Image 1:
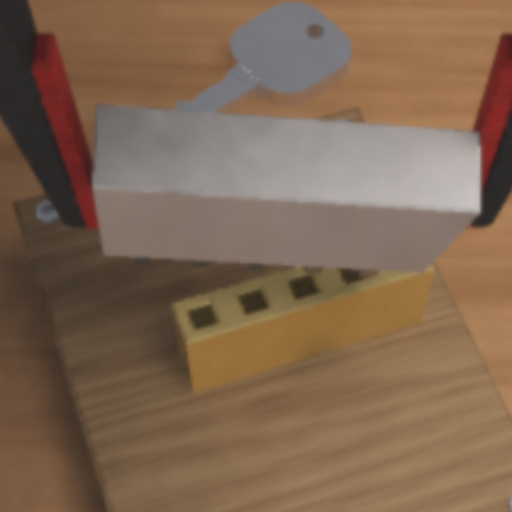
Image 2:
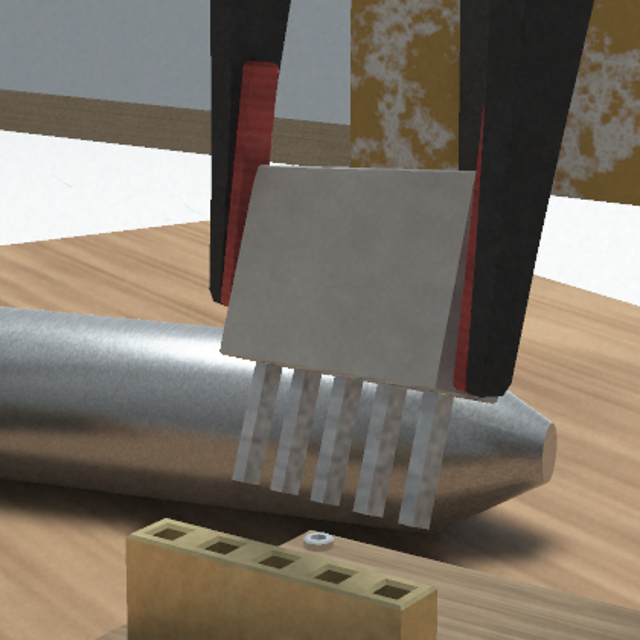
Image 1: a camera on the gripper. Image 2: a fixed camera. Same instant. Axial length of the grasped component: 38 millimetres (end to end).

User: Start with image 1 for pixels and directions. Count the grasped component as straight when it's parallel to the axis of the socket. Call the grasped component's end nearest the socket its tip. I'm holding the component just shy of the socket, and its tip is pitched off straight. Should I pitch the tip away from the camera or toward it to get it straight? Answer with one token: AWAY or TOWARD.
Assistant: TOWARD
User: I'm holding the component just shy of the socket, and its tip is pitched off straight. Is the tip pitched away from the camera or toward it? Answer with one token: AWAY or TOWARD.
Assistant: AWAY
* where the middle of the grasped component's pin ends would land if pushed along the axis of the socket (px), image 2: (324, 573)
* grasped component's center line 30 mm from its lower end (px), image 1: (282, 186)
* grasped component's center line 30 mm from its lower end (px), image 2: (375, 244)
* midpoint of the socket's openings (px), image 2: (276, 559)
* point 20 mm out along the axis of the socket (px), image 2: (275, 393)
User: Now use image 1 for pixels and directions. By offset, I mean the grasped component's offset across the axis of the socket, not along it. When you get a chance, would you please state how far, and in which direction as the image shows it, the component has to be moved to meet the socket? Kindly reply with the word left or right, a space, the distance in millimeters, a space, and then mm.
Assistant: right 6.9 mm
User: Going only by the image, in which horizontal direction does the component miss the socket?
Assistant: Leftward
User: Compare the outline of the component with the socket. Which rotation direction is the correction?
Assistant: Counterclockwise
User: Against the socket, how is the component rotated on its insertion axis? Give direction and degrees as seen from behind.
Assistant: Clockwise 19.5°
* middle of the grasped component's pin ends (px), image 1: (256, 262)
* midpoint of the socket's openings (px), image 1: (303, 284)
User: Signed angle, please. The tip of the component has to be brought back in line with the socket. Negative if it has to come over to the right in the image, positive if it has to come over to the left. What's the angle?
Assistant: -7.0°
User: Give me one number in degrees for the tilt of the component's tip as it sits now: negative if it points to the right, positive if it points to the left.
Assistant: +7.0°
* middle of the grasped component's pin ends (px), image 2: (324, 503)
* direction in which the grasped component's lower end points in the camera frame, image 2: [-0.19, 0.97, -0.11]
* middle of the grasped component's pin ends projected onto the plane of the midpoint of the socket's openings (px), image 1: (257, 296)
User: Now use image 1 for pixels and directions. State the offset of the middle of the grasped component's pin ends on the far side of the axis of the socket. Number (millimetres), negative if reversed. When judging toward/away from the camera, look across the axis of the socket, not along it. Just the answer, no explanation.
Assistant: -2.0
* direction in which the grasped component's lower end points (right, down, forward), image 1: [-0.12, 0.07, 0.99]
